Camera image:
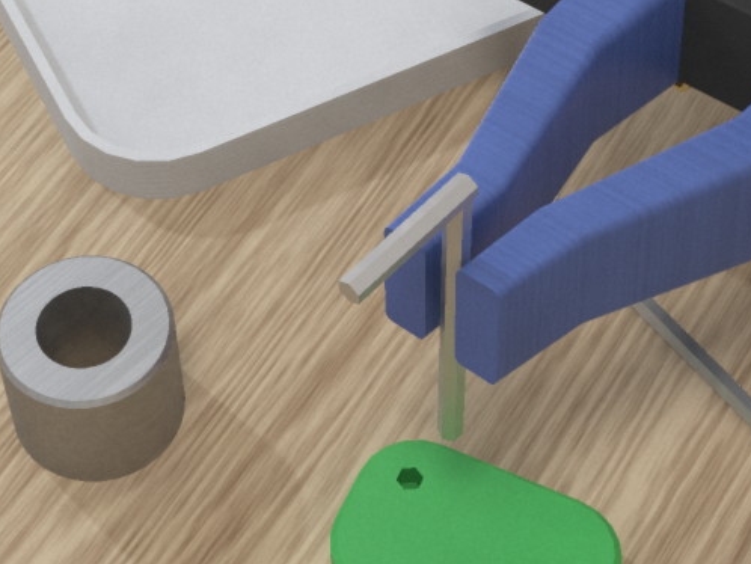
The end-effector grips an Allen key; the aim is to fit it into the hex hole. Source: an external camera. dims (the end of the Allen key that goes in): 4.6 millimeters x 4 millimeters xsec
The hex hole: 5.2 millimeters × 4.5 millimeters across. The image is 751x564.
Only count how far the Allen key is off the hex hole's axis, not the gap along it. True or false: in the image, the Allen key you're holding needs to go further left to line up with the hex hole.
True
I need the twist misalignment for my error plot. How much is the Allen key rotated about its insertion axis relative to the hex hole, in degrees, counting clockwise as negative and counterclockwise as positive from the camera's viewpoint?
-17°
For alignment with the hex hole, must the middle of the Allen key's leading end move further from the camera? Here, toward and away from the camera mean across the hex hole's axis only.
Yes
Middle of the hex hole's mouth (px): (409, 478)
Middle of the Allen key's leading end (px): (450, 431)
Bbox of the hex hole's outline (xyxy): [396, 467, 423, 489]
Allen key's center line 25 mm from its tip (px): (452, 354)
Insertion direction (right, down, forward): [0.05, 0.65, 0.76]
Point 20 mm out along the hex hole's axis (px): (410, 422)
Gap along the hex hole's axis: 25.6 mm
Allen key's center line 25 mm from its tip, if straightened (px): (452, 354)
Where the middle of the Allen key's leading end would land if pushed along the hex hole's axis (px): (447, 503)
